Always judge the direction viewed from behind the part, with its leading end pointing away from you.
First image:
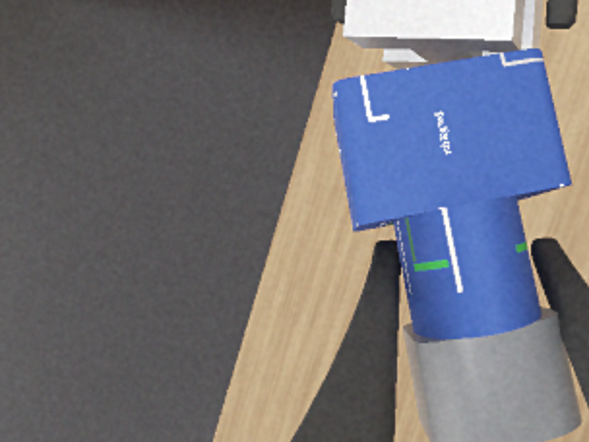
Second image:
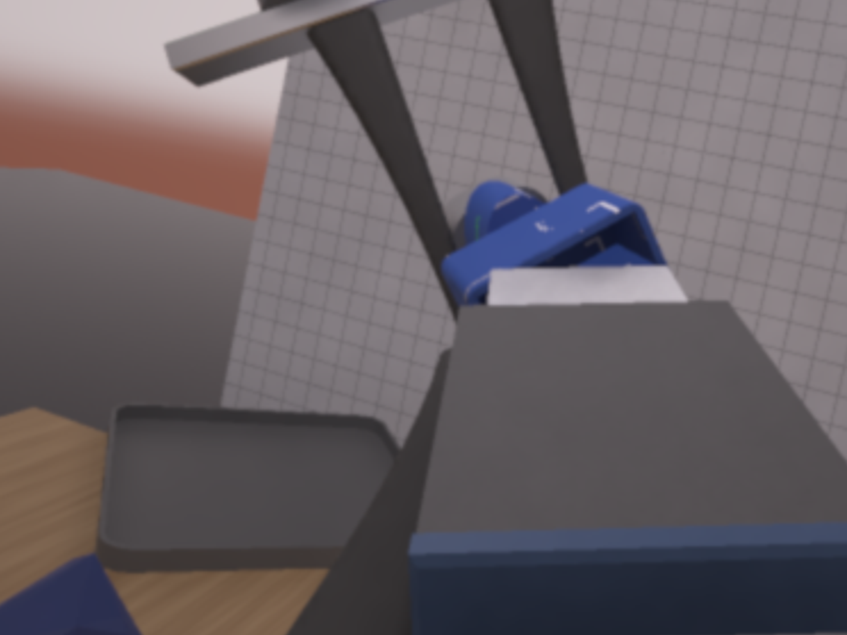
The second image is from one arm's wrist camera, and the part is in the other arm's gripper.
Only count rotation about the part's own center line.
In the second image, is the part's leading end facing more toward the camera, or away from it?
Toward
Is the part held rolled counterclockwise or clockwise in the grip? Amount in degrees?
Clockwise, 6°
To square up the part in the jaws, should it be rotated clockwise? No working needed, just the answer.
No
